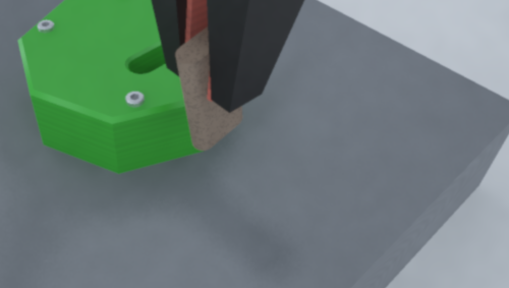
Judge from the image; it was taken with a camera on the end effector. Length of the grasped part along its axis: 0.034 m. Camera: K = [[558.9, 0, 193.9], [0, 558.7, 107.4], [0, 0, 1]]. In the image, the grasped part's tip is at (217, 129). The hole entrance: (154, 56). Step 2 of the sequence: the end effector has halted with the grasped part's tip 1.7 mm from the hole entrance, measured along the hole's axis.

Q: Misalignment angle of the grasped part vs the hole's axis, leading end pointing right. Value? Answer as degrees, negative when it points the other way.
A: 7

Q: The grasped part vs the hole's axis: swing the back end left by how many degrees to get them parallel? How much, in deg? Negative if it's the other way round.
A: -7

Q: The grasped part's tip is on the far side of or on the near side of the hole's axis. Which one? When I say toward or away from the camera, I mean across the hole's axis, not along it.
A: near side

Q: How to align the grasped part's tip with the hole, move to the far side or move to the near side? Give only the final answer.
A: far side

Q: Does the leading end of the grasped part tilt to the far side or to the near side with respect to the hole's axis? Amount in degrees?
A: far side, 9 degrees

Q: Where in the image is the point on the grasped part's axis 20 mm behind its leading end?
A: (211, 80)

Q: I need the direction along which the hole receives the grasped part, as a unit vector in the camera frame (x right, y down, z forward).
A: [-0.01, 0.72, 0.69]

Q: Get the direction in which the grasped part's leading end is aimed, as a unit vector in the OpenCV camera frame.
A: [0.10, 0.60, 0.79]

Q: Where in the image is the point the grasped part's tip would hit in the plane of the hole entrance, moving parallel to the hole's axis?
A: (217, 133)
